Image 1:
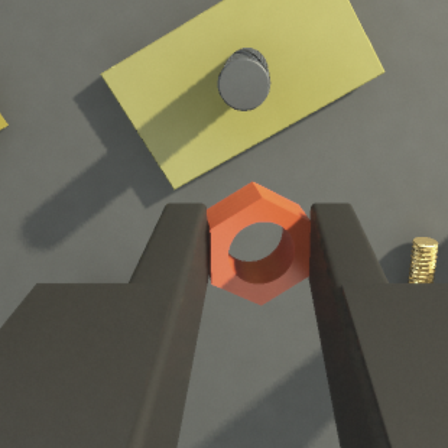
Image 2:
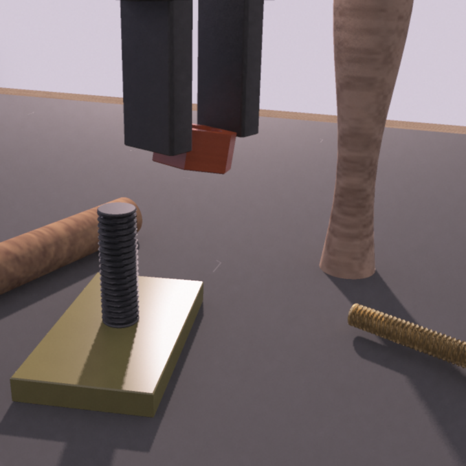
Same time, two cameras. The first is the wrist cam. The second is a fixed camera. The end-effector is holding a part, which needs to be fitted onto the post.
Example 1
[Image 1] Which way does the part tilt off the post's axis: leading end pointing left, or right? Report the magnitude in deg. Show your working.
Leading end at (251, 232)
10 mm back along its center line: (261, 252)
If it were straight, that would be at (251, 252)
The difference has a component of 10.3 px right
At about 5.31 px/mm, that's 10.3 / 5.31 = 1.9 mm
Its back end leans asin(1.9 / 10) = 11° that way, so its leading end points left
=> 11 deg left

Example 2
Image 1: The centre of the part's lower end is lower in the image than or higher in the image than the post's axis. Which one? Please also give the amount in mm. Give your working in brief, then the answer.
Leading end at (251, 232), post at (243, 85)
Gap along the axis ≈ 17.8 mm
Pushed straight on, it lands at (252, 204)
Its miss has a component of 119.6 px toward the bottom of the picture
Scale that way ≈ 4.29 px/mm
Offset = 119.6 / 4.29 = 27.9 mm
=> 27.9 mm lower

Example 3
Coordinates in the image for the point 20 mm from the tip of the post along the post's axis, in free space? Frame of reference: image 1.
(241, 98)

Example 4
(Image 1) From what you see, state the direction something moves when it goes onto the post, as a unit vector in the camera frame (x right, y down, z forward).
[0.00, -0.28, 0.96]

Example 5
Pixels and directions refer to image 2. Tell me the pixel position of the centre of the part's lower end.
(192, 165)

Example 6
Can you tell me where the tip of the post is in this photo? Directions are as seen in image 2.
(116, 208)

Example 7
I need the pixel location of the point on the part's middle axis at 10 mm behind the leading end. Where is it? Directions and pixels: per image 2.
(198, 128)

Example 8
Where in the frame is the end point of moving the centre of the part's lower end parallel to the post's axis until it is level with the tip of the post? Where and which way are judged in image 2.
(191, 228)
